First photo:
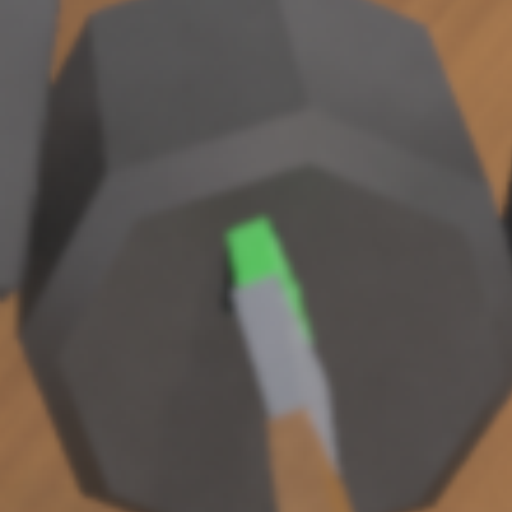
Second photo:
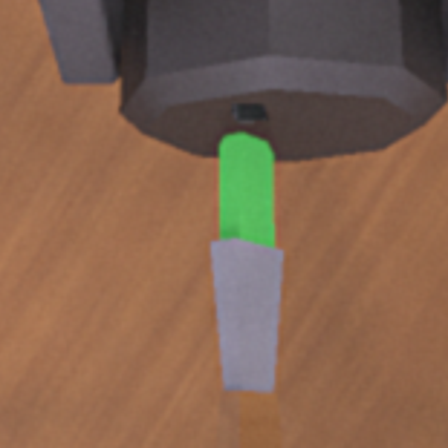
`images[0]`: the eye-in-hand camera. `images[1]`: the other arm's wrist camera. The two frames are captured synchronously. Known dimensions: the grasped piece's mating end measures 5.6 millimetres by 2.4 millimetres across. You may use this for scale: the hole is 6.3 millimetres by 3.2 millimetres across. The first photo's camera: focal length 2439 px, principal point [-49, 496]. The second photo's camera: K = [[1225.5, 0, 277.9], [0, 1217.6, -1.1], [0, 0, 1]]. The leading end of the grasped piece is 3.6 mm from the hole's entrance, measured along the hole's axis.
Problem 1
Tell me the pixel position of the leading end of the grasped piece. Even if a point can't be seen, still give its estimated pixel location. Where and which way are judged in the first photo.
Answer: [261, 254]
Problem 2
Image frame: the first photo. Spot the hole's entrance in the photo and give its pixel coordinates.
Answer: [249, 272]
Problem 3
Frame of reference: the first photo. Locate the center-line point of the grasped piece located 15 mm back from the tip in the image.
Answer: [289, 379]
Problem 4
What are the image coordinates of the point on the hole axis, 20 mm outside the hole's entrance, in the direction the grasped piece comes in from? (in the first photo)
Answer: [284, 441]
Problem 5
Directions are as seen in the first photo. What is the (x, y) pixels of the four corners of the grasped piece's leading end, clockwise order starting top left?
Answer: [233, 231], [262, 219], [288, 277], [259, 288]
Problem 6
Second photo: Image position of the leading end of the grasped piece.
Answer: [246, 139]
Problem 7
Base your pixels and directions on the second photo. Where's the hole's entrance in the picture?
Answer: [249, 112]
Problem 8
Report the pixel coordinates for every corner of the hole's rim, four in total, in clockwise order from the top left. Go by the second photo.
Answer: [229, 104], [262, 103], [268, 120], [236, 121]
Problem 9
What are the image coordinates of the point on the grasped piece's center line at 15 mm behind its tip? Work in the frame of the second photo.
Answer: [248, 298]
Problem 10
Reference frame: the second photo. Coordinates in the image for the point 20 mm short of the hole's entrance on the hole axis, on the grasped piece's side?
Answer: [251, 318]
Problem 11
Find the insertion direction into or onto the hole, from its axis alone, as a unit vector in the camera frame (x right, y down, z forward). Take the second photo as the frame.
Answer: [-0.02, -0.93, 0.36]
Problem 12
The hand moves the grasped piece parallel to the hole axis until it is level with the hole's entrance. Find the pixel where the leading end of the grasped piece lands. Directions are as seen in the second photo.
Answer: [246, 103]
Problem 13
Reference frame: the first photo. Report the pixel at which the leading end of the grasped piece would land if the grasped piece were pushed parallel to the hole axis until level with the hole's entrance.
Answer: [255, 227]
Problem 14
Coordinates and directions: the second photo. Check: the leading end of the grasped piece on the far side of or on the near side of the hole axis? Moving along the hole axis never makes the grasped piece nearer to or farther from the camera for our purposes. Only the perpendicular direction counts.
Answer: near side
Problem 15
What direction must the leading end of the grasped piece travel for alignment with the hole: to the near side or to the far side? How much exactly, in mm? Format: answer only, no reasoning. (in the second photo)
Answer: far side, 3.2 mm
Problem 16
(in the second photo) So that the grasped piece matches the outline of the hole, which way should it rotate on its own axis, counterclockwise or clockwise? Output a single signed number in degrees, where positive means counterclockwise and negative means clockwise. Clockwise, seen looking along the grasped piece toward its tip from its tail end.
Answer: -28
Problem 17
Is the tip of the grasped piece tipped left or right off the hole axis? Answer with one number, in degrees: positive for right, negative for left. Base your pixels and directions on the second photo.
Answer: 0
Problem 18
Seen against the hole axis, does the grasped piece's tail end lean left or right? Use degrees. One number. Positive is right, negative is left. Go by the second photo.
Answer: 0
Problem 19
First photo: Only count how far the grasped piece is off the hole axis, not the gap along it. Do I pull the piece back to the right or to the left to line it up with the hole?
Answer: left
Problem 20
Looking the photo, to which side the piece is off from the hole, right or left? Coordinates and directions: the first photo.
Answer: Right
